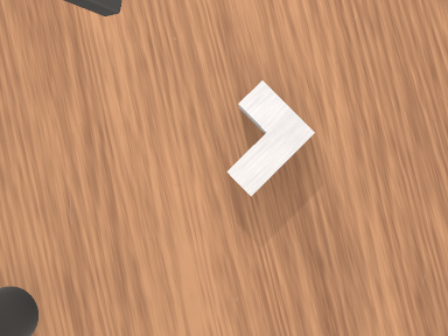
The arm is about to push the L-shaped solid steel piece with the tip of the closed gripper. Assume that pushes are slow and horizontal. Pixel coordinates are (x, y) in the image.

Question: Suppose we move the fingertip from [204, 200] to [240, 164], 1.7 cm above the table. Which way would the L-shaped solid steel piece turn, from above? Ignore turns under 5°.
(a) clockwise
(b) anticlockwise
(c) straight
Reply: c
